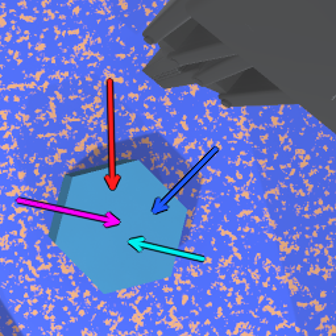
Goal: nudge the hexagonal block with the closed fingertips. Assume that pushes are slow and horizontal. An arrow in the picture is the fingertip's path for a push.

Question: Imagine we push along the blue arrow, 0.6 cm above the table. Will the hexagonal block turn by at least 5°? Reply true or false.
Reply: true
